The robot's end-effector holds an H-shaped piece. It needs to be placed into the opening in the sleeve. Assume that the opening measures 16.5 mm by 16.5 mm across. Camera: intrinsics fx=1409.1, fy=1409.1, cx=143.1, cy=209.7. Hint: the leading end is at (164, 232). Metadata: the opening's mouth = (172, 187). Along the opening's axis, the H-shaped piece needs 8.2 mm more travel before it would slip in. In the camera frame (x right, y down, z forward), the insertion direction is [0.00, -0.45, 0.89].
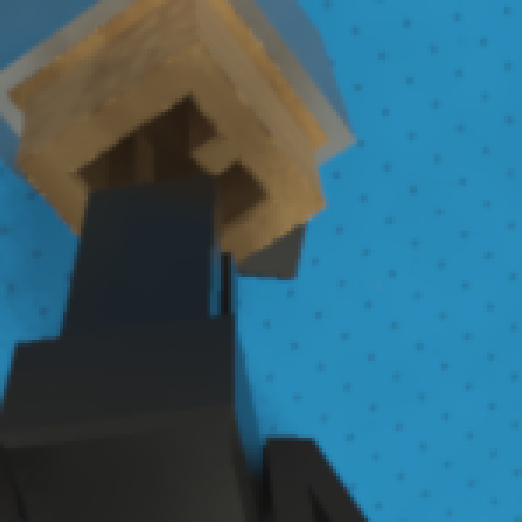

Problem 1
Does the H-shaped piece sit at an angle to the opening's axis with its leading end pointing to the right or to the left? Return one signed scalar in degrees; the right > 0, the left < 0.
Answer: 3.8
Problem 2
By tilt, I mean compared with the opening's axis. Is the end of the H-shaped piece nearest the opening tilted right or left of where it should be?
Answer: right
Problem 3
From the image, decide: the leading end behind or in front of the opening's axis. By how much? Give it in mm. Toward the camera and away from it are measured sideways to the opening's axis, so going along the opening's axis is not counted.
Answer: 1.8 mm behind
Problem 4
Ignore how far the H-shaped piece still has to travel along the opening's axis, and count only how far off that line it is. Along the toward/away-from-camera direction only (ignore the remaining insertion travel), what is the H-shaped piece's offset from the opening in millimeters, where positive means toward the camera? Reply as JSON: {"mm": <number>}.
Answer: {"mm": -1.8}
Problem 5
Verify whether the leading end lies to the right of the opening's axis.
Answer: No
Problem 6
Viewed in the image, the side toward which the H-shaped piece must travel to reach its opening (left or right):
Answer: Right
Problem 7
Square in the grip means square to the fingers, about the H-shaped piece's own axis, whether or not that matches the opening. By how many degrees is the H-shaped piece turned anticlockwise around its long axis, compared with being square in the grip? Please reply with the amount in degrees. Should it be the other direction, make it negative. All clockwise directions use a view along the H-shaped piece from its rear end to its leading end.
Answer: 11.6
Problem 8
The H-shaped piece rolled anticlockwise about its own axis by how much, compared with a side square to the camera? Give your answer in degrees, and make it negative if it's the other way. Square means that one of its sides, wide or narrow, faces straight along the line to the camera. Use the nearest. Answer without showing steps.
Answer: 16.1
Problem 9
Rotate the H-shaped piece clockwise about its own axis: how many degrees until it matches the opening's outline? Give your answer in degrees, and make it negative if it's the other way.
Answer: -24.8
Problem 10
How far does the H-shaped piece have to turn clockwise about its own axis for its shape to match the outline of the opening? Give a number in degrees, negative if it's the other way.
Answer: -24.8
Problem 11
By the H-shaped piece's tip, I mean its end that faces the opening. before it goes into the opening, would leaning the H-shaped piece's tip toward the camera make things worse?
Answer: yes
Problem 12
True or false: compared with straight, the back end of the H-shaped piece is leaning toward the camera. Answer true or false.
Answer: false
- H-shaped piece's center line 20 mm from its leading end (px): (154, 331)
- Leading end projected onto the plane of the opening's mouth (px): (163, 200)
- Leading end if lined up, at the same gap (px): (173, 218)
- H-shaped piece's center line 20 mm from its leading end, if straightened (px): (167, 323)
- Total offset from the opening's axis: 2.1 mm
